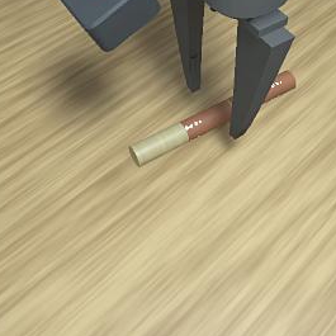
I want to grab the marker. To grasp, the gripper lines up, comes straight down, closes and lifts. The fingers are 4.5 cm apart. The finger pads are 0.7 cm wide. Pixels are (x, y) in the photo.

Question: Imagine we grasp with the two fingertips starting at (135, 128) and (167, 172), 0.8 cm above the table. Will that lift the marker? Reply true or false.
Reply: true
